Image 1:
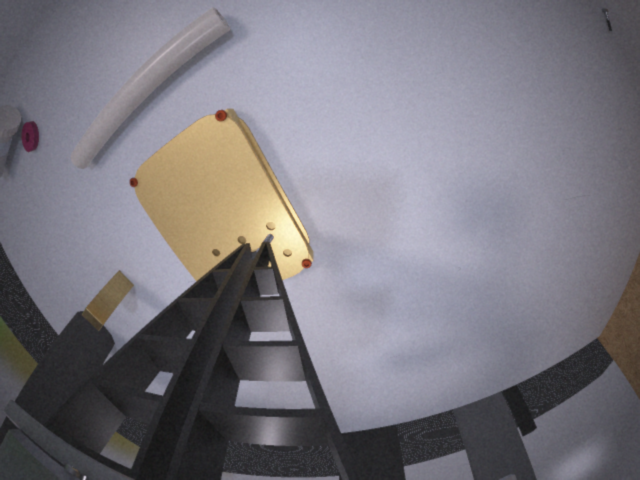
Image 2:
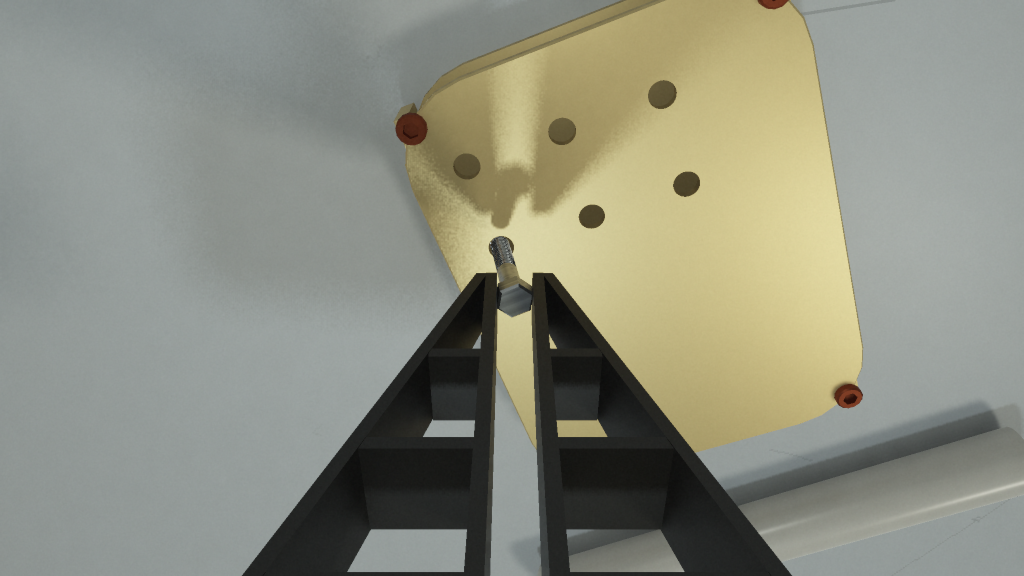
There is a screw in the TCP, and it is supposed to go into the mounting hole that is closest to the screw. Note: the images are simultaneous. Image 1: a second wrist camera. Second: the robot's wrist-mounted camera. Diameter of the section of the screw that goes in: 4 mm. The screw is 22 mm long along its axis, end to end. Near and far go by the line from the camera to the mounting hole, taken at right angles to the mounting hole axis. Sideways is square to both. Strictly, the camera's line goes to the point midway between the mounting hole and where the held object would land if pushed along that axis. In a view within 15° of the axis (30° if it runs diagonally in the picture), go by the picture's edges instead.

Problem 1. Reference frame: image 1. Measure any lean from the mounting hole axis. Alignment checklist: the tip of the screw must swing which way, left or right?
left

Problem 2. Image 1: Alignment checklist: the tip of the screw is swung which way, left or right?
right

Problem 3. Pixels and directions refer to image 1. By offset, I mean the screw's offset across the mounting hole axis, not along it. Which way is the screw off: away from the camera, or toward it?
away

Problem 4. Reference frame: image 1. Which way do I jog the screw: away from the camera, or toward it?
toward

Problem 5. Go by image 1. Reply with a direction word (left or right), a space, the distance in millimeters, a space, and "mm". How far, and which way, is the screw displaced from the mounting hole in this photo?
right 1.8 mm
